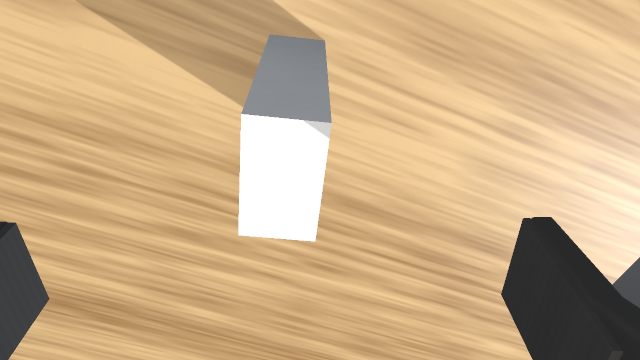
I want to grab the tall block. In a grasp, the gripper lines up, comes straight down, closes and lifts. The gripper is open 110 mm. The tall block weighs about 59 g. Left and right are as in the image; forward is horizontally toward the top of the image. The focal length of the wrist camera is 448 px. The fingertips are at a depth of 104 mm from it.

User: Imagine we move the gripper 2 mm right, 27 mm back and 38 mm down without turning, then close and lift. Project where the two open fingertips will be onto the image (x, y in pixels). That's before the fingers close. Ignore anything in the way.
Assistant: (128, 247) and (457, 244)

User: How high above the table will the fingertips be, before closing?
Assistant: 64 mm

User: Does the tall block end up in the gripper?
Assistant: No.

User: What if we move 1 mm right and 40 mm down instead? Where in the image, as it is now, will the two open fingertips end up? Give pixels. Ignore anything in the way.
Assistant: (108, 174) and (467, 171)
